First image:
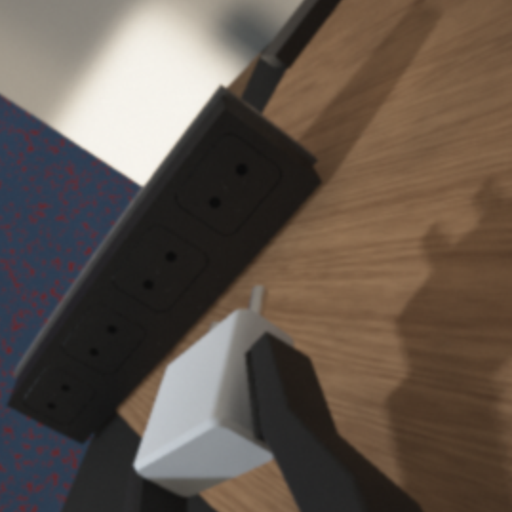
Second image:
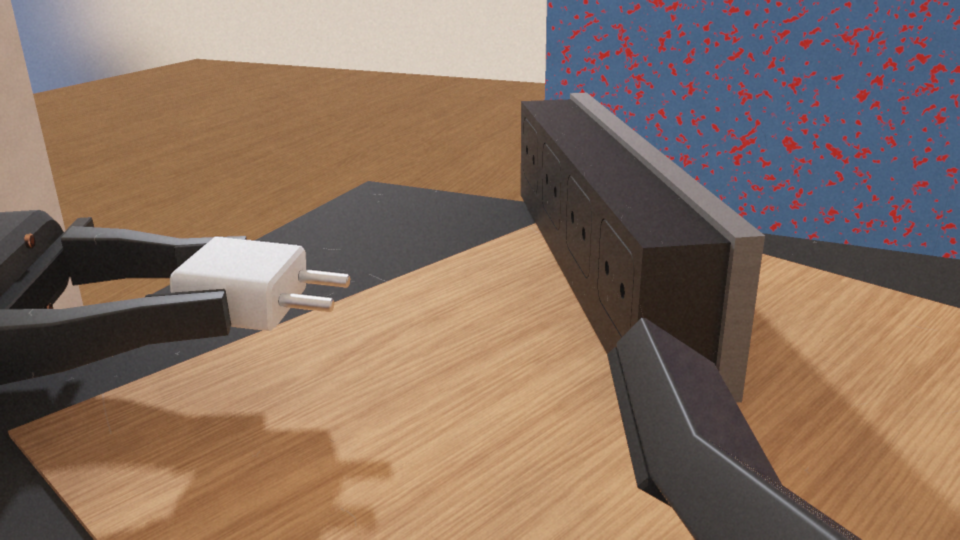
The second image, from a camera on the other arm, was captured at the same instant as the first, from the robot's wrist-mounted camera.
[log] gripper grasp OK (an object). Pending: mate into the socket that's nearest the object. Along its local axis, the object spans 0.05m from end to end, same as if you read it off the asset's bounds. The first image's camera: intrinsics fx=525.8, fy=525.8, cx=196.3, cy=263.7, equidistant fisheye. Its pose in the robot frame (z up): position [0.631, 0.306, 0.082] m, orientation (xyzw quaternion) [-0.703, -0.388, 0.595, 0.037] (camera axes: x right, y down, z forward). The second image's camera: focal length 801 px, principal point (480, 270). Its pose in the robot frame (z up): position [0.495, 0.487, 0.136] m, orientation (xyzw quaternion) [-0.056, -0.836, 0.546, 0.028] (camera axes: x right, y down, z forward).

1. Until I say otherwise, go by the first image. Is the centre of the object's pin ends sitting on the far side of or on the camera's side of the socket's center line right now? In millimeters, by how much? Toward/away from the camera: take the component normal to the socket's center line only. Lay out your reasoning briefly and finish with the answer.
The first image: tip at (238, 308), socket at (228, 186)
The second image: tip at (341, 293), socket at (614, 279)
Let g be the gap along the axis, d the offset away from the first image's camera, and s the offset to the right in the first image
s ≈ -1.2 mm
In the first image it looks 33.6 mm out along the axis: 0.37 g + 0.93 d + 0.01 s = 33.6
In the second image it looks 88.5 mm out along the axis: 0.96 g + 0.26 d - 0.09 s = 88.5
Solving: g = 92.2 mm, d = -0.5 mm
Answer: 0.5 mm to the camera's side

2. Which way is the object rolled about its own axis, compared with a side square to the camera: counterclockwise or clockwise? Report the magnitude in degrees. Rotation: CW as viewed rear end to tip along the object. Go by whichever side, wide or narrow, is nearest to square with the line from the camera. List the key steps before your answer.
Across its tip, its midline runs from (232, 304) to (244, 312)
Square to the camera, that would run from (231, 307) to (245, 310)
So it's rolled about 29° clockwise
Answer: 29° clockwise

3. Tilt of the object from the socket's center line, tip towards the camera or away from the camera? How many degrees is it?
7° towards

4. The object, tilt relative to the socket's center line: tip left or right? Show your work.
Tip at (238, 308)
50 mm back along its center line: (200, 466)
If it were straight, that would be at (251, 449)
The difference has a component of 54.2 px left
At about 4.83 px/mm, that's 54.2 / 4.83 = 11.2 mm
Its rear end leans asin(11.2 / 50) = 13° that way, so its tip points right
Answer: right

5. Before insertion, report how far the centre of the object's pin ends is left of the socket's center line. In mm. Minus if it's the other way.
1.2
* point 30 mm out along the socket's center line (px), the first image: (231, 215)
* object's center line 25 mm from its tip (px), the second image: (267, 284)
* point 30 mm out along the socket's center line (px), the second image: (527, 284)
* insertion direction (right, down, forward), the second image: [0.99, -0.06, 0.11]
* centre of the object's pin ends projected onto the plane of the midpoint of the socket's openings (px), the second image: (614, 275)
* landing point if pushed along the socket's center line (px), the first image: (225, 185)

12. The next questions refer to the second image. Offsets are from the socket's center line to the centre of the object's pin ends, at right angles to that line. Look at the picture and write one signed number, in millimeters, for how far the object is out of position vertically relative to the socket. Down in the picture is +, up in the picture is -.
-1.3 mm
